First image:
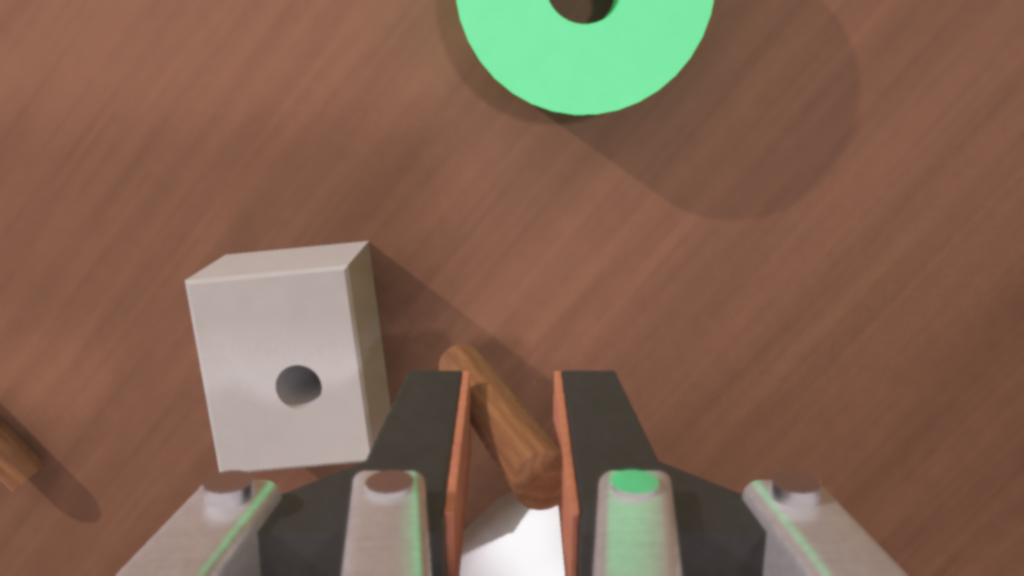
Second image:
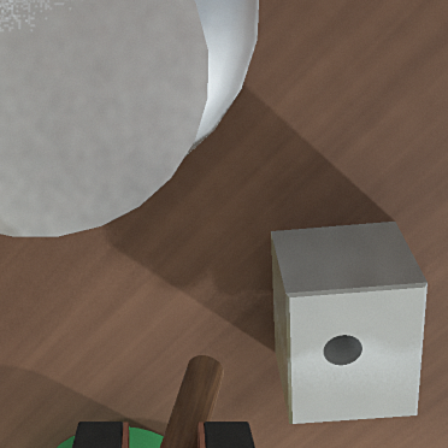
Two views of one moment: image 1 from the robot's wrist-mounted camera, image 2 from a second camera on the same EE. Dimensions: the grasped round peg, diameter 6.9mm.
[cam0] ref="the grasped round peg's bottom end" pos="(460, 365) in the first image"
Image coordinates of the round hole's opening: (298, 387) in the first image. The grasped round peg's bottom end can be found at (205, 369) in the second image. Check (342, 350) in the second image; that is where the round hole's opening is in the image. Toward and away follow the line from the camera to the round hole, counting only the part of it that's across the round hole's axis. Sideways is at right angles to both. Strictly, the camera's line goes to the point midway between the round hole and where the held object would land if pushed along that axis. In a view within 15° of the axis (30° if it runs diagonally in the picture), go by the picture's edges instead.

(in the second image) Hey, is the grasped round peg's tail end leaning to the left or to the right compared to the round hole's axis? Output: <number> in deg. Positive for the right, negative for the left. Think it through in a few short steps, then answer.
Tip at (205, 369)
10 mm back along its center line: (193, 409)
If it were straight, that would be at (208, 410)
The difference has a component of 14.5 px to the left
At about 5.71 px/mm, that's 14.5 / 5.71 = 2.5 mm
Its tail end leans asin(2.5 / 10) = 14° that way, so its tip points to the right
Answer: -14
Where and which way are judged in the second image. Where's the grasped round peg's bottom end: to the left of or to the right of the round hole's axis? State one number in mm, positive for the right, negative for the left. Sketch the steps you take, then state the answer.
Tip at (205, 369), round hole at (342, 350)
Gap along the axis ≈ 1.0 mm
Pushed straight in, it lands at (205, 365)
Its miss has a component of 137.9 px to the left
Scale that way ≈ 5.4 px/mm
Offset = 137.9 / 5.4 = 25.5 mm
Answer: -25.5
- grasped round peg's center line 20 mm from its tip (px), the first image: (491, 408)
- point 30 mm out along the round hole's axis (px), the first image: (244, 467)
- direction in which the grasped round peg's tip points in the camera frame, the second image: [0.26, -0.45, 0.86]
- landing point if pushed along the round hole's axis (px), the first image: (461, 363)
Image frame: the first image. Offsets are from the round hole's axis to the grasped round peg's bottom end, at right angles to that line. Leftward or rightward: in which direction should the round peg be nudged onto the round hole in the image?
Leftward
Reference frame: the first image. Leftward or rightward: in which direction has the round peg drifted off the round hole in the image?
Rightward
